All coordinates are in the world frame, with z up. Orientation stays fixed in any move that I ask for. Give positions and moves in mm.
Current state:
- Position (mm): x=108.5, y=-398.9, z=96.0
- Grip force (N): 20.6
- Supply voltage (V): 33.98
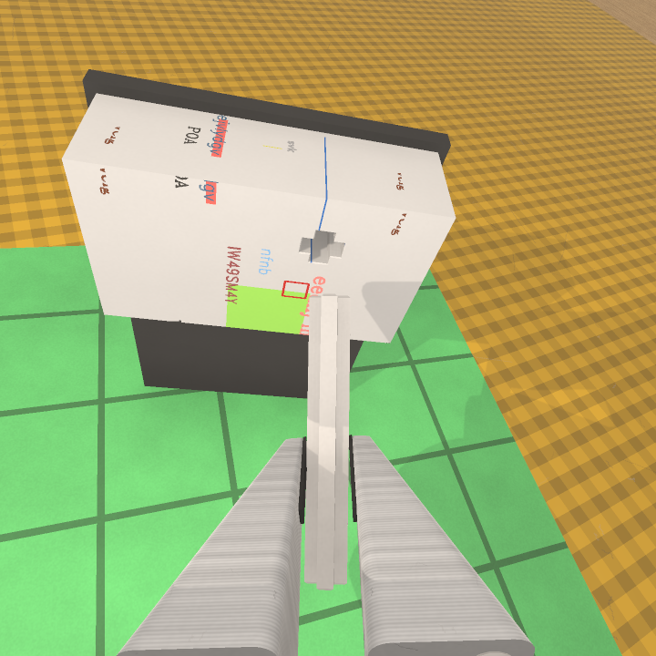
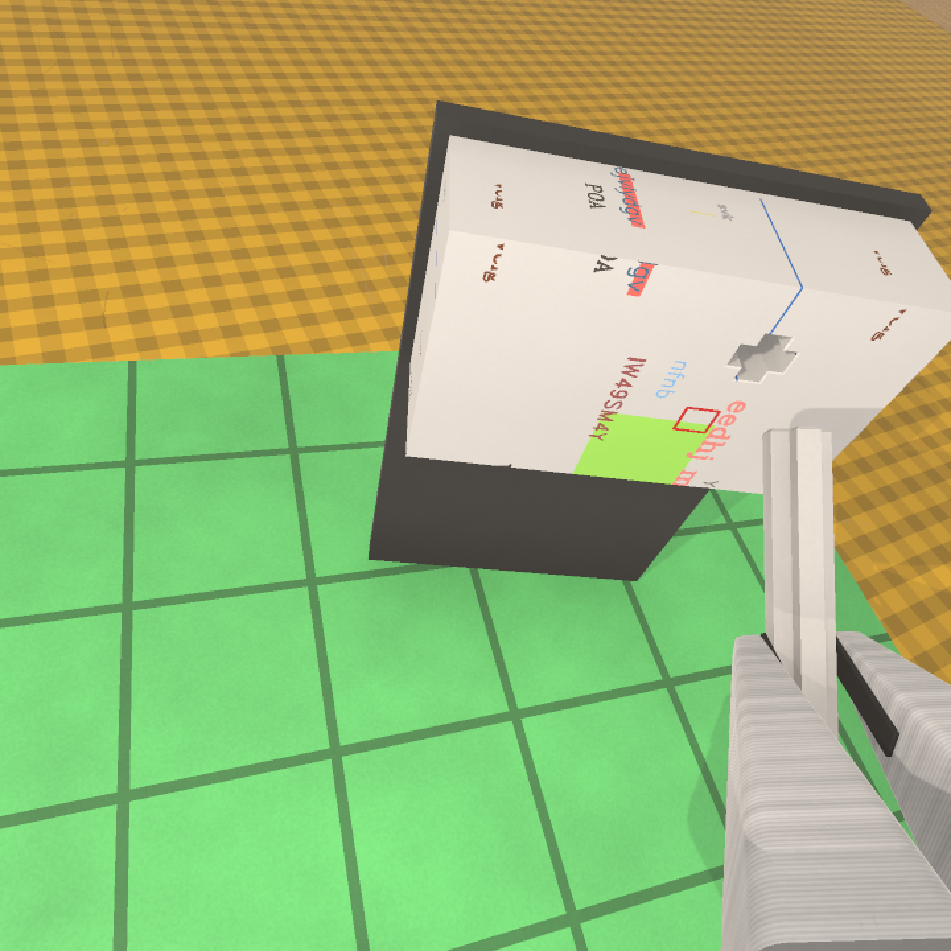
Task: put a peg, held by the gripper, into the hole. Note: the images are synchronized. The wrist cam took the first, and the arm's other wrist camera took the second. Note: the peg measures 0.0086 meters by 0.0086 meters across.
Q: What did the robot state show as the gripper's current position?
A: x=108.5, y=-398.9, z=96.0
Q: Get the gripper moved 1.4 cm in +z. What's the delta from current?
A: x=0.0, y=0.0, z=14.0
